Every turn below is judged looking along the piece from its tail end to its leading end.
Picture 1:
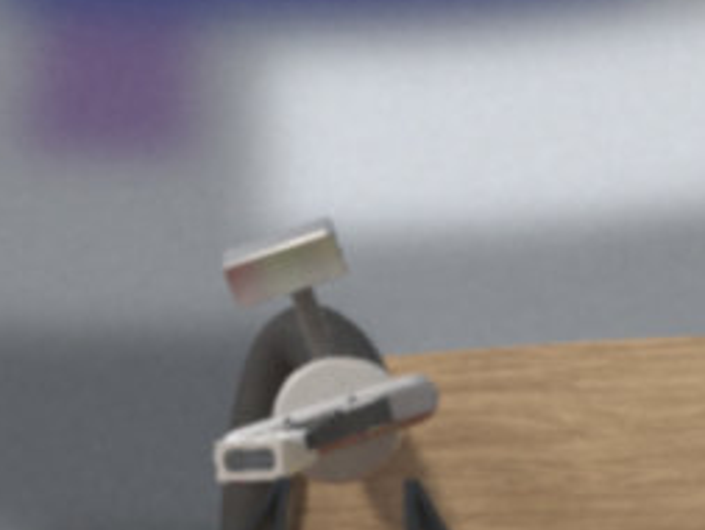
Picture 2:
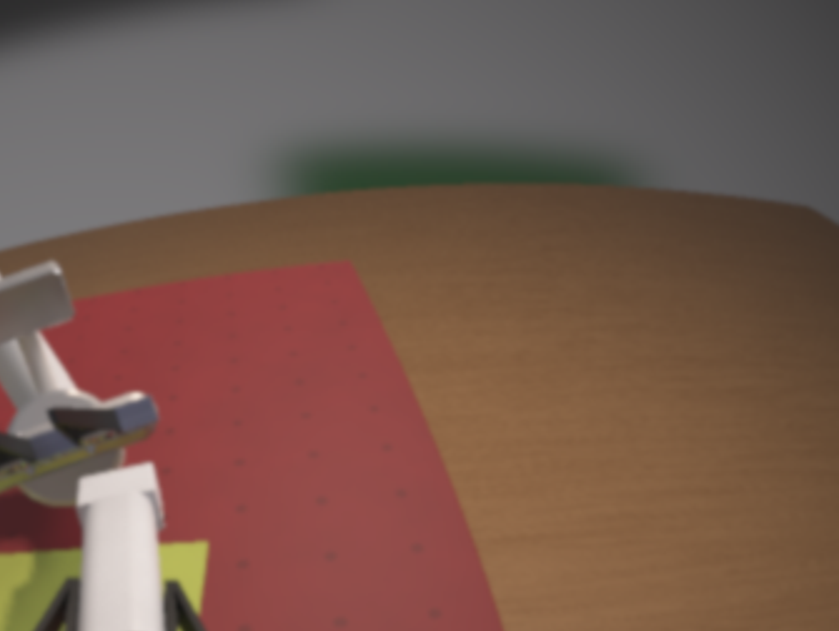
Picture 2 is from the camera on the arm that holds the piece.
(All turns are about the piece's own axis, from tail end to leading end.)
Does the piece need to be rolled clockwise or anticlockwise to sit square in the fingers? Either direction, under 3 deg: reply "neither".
Clockwise
